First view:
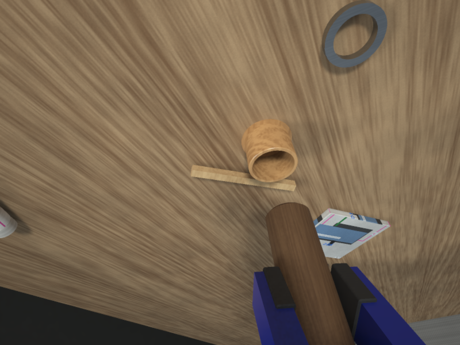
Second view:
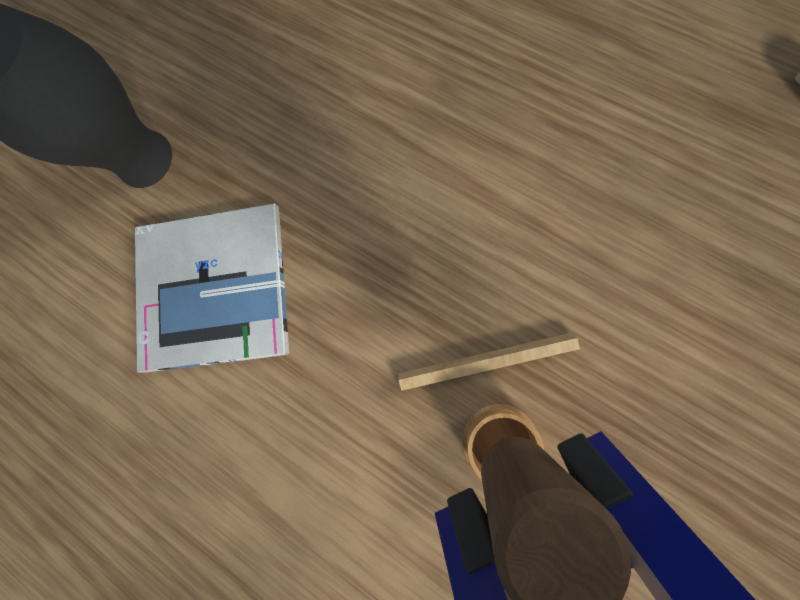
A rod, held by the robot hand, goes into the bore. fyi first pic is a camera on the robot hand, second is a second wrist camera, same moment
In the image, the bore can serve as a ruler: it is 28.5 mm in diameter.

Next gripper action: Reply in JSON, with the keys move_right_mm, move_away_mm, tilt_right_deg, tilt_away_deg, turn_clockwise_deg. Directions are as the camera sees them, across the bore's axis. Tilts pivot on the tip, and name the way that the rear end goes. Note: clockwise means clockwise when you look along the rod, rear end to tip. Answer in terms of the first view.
{"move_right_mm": -0.4, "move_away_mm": 1.2, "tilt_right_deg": 0, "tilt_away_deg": 0, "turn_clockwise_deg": 0}
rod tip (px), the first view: (286, 213)
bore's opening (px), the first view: (273, 166)
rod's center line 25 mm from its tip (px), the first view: (297, 255)
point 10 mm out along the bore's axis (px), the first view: (276, 177)
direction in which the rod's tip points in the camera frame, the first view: [-0.08, -0.74, 0.67]
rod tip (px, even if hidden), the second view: (516, 472)
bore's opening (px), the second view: (505, 451)
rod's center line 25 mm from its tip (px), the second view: (525, 489)
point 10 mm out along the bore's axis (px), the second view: (507, 455)
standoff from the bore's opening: 38.4 mm
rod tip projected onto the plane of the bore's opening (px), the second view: (506, 453)
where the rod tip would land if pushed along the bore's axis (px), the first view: (273, 165)
